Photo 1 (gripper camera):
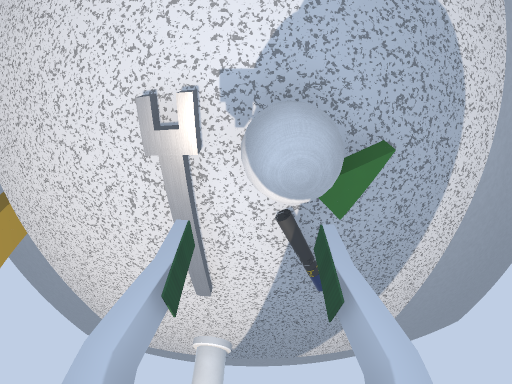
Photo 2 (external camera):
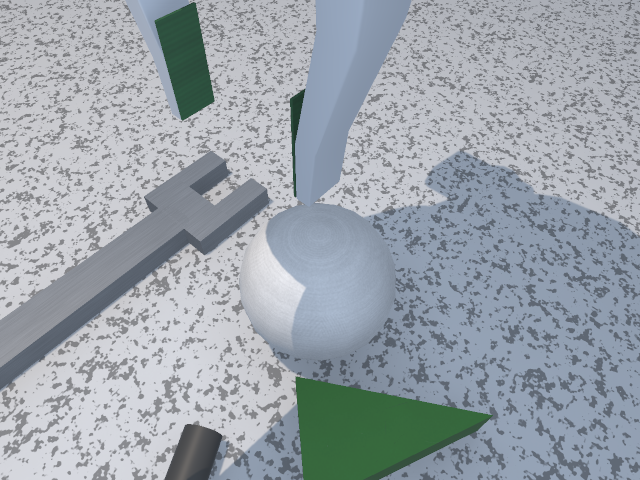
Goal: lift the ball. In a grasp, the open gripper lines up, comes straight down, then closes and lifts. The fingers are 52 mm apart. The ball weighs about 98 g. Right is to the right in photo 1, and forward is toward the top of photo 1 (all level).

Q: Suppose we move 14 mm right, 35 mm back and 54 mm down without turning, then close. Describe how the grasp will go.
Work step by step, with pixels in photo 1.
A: Open fingertips: (239, 217) and (312, 219)
Their height above the table: 50 mm
Way in: clear.
Between the pads: nothing. They close 6 mm to the side of it.
Answer: The fingers miss it, and close on air.
